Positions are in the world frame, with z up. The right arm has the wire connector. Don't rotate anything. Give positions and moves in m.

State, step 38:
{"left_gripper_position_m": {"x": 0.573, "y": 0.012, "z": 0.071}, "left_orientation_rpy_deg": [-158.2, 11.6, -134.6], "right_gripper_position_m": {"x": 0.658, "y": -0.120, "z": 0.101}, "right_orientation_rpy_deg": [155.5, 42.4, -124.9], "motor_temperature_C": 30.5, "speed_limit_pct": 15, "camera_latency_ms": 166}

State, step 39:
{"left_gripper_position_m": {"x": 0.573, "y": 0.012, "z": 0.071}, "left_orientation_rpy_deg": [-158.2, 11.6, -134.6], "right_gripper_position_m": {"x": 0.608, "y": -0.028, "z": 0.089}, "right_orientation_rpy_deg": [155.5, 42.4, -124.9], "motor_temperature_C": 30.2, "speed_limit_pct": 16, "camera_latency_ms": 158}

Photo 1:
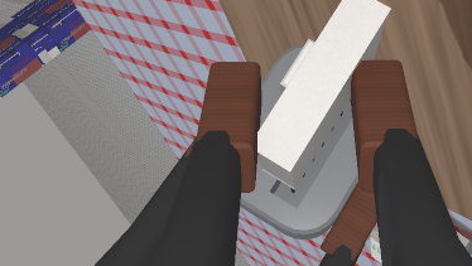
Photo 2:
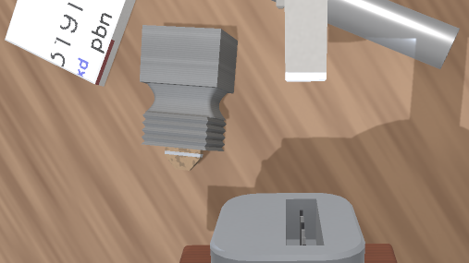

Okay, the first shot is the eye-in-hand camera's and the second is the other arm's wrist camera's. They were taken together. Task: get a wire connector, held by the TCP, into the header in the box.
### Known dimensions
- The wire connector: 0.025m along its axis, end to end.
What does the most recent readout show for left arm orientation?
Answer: [-158.2, 11.6, -134.6]
